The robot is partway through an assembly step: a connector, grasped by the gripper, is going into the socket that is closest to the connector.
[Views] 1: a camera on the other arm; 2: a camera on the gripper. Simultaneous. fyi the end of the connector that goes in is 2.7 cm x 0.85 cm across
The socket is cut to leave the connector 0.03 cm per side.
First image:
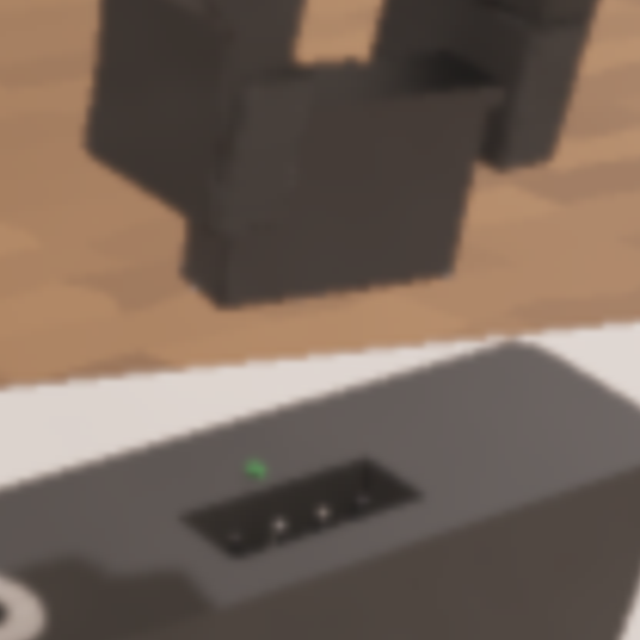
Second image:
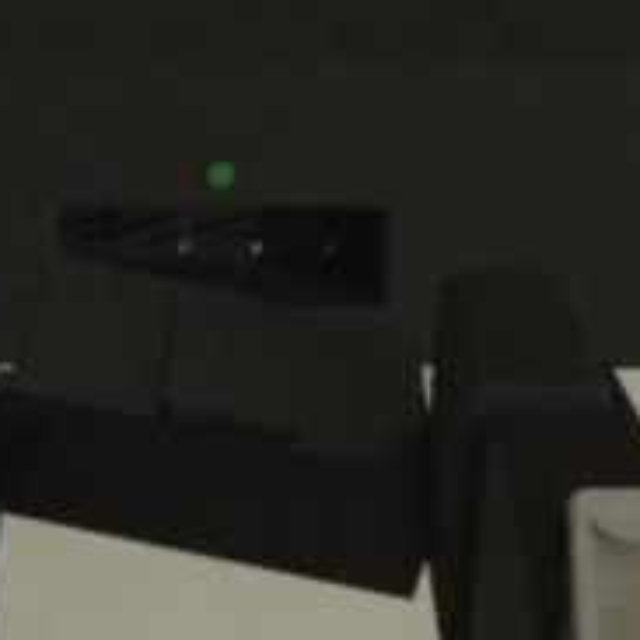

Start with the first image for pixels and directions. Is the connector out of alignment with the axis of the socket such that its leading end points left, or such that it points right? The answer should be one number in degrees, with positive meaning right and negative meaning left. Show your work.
Leading end at (317, 277)
10 mm back along its center line: (334, 178)
If it were straight, that would be at (339, 179)
The difference has a component of 4.9 px left
At about 10.56 px/mm, that's 4.9 / 10.56 = 0.5 mm
Its tail end leans asin(0.5 / 10) = 3° that way, so its leading end points right
So: 3

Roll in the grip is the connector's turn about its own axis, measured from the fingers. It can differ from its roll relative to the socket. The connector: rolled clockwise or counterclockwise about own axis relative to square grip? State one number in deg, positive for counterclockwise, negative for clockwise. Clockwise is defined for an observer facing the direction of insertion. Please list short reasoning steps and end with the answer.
Across its leading end, its midline runs from (196, 294) to (433, 260)
Square in the fingers, that would run from (214, 307) to (414, 248)
So it's rolled about 13° clockwise
So: -13

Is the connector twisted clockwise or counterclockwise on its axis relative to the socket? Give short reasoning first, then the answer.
Across its leading end, its midline runs from (196, 294) to (433, 260)
Matched to the socket, that would run from (214, 307) to (414, 248)
So it's rolled about 13° clockwise
So: clockwise

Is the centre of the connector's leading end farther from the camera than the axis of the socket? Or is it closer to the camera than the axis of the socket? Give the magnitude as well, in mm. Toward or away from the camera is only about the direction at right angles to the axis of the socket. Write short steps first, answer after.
The first image: leading end at (317, 277), socket at (303, 506)
The second image: leading end at (220, 344), socket at (220, 256)
Let g be the gap along the axis, d the offset away from the first image's camera, and s the offset to the right in the first image
s ≈ -3.9 mm
In the first image it looks 21.6 mm out along the axis: 0.87 g + 0.48 d = 21.6
In the second image it looks 6.1 mm out along the axis: 0.46 g - 0.57 d + 0.68 s = 6.1
Solving: g = 23.0 mm, d = 3.2 mm
So: farther, 3.2 mm

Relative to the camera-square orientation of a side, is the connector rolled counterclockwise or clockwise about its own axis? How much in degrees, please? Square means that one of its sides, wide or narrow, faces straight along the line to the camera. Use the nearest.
counterclockwise, 35°
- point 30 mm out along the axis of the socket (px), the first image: (369, 229)
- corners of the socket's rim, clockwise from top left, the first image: (173, 516), (368, 455), (429, 497), (234, 561)
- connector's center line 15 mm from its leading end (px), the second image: (212, 457)
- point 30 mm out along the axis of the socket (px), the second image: (220, 462)
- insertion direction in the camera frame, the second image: [-0.01, -0.51, 0.86]
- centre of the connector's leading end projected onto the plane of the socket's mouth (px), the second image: (220, 199)
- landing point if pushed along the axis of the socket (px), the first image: (270, 482)

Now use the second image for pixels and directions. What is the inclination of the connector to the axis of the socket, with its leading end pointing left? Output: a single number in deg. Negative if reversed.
-2

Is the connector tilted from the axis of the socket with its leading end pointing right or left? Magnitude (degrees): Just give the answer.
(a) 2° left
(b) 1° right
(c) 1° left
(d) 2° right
d
